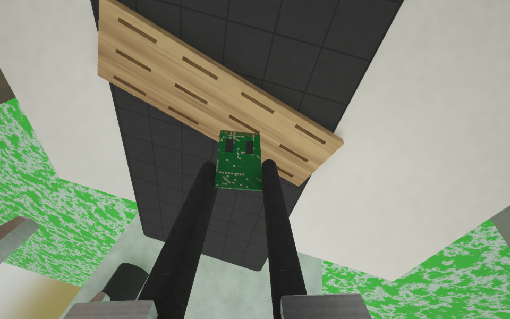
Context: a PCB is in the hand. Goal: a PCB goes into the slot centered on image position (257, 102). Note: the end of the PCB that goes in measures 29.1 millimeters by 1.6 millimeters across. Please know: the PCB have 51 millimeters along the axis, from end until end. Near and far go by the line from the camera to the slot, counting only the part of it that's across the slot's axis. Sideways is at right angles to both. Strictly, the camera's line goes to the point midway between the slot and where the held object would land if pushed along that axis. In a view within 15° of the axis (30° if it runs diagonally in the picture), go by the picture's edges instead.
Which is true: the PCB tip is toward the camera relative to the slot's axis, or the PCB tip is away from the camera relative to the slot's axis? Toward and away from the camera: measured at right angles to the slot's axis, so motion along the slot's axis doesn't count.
Away
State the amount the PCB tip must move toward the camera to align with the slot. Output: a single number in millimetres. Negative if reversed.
10.6
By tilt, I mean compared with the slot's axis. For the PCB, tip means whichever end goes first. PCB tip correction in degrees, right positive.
16
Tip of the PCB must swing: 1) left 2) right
2
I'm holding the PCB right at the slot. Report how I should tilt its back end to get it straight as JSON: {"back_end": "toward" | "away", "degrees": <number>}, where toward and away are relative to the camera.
{"back_end": "toward", "degrees": 2}
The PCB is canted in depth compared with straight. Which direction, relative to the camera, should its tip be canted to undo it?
Away from the camera
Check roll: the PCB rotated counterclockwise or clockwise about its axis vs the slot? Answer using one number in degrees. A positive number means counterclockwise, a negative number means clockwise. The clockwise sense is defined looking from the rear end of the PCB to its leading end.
18
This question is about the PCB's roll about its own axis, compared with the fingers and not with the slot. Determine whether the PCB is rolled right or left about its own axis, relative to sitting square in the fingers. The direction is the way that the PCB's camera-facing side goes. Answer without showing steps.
Right
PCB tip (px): (240, 132)
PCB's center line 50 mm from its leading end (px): (238, 187)
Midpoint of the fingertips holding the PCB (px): (239, 176)
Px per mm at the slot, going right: 1.2
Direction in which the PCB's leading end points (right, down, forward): [-0.02, -0.74, 0.67]
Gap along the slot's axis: 32.6 mm
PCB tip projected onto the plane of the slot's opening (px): (250, 111)
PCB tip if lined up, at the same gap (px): (248, 123)
